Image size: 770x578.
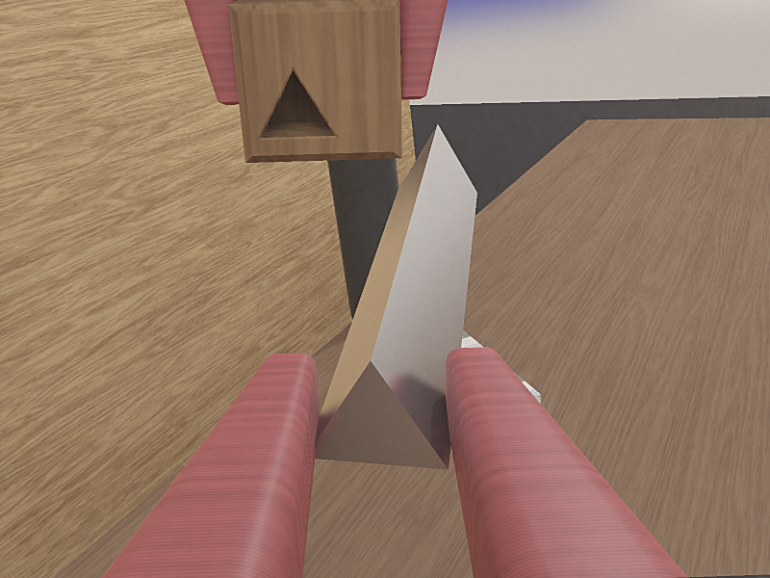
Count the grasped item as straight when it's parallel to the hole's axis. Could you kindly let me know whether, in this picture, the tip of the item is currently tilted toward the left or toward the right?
The tip is tilted toward the right.

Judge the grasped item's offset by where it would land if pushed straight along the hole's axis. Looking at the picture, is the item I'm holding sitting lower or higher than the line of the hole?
lower

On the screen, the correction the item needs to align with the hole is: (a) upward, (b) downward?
(a) upward

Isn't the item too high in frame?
No

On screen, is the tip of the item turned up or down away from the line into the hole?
up

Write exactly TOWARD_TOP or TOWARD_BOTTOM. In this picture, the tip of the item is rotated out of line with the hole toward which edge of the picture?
TOWARD_TOP

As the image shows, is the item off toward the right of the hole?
Yes

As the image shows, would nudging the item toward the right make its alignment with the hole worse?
Yes

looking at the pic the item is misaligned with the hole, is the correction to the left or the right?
to the left
